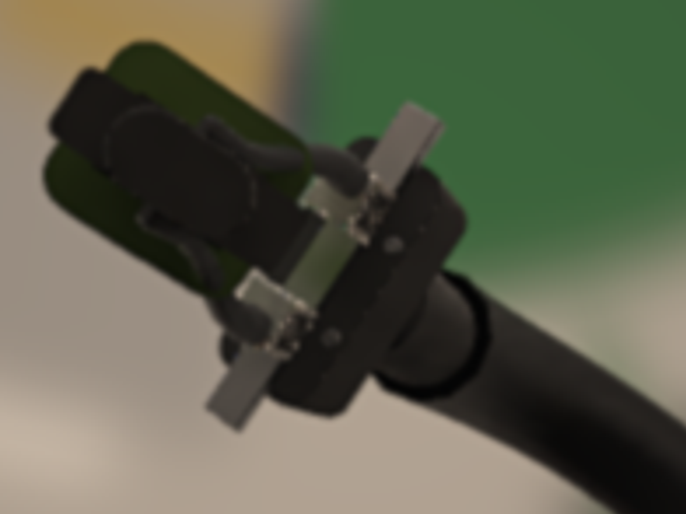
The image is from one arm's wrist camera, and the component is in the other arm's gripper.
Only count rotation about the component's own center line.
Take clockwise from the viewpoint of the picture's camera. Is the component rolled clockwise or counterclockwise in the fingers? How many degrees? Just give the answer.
0°
